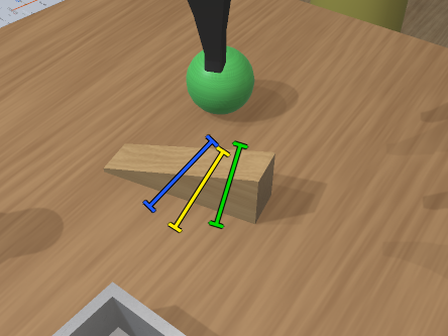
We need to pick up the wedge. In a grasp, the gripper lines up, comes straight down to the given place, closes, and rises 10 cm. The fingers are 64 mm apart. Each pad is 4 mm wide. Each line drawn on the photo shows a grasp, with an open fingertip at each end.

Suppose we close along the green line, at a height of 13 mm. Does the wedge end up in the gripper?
Yes.
